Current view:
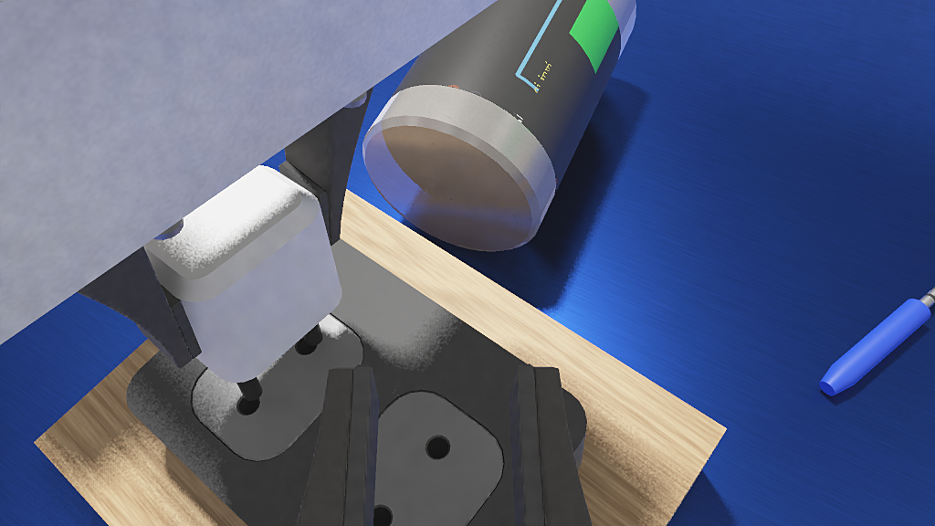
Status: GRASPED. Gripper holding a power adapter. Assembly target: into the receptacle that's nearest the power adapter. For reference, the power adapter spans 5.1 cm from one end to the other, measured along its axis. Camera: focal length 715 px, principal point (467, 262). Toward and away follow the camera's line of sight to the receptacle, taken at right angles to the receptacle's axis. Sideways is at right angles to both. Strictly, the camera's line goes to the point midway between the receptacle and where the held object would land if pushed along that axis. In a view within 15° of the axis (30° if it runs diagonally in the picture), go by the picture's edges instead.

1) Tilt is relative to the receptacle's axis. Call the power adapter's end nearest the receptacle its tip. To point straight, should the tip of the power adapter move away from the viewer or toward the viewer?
away
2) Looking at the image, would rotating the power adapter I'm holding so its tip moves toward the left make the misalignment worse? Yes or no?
Yes
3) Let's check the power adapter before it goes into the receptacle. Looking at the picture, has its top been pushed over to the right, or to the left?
Right
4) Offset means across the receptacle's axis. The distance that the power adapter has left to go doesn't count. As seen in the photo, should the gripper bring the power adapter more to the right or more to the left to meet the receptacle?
It should bring it more to the left.
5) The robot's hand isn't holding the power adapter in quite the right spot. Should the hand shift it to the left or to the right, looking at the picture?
It should shift it to the left.
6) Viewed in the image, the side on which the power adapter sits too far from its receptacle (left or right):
Right
